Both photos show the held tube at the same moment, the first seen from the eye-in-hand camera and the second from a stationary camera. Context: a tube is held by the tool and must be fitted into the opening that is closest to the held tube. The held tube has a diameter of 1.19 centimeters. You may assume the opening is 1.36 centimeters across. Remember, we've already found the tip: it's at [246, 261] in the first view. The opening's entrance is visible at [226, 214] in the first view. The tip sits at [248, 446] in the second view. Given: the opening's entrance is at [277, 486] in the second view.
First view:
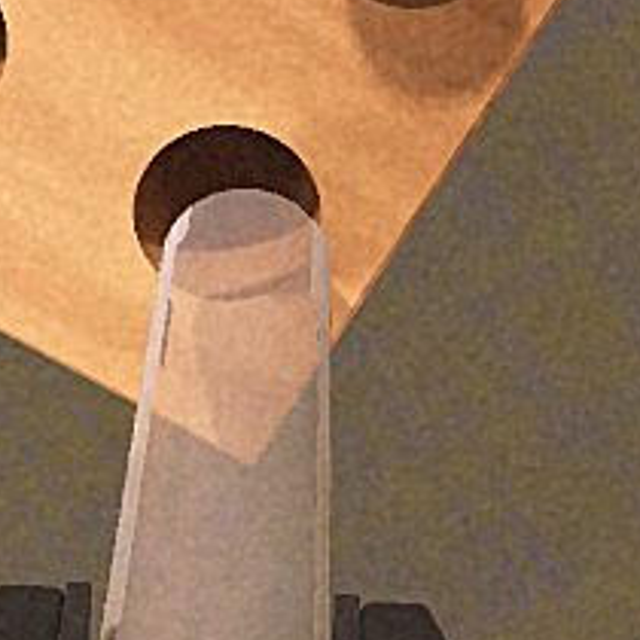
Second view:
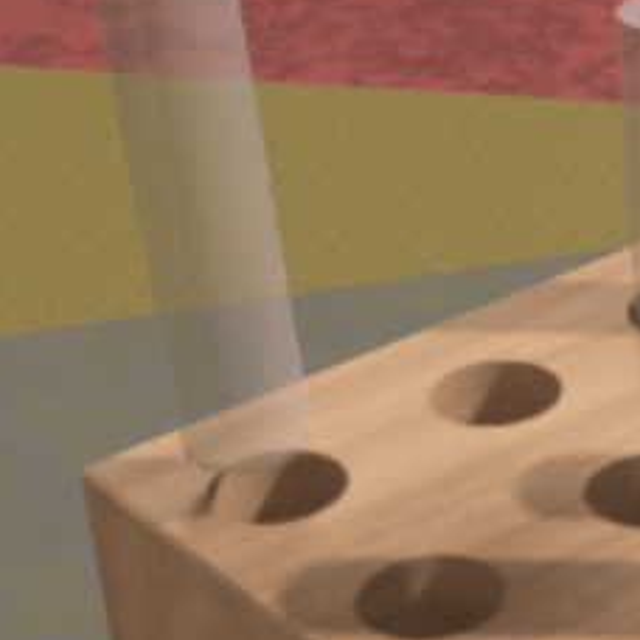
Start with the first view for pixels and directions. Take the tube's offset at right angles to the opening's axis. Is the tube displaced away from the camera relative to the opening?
Yes

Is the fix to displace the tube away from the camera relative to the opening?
No

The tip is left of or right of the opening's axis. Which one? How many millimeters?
Right, 1.6 mm

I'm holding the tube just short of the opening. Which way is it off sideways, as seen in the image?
Right.

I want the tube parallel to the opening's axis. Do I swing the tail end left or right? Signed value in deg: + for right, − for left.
1

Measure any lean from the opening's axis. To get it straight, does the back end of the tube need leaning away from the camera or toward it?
Toward the camera

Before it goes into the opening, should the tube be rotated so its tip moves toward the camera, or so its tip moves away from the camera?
It should be rotated so its tip moves away from the camera.
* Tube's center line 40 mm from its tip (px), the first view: [221, 564]
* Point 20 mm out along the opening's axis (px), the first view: [218, 325]
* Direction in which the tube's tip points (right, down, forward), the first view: [0.05, -0.42, 0.91]
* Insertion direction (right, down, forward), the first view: [0.03, -0.37, 0.93]
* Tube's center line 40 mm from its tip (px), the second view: [175, 47]
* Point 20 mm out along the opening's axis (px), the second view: [251, 301]
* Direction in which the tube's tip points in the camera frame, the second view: [0.07, 0.89, 0.44]
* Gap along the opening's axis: 5.1 mm
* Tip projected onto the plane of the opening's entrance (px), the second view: [255, 492]
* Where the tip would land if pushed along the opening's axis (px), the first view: [248, 234]

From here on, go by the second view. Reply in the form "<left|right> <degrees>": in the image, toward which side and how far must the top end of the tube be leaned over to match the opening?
right 2

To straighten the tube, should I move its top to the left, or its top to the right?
Top to the right
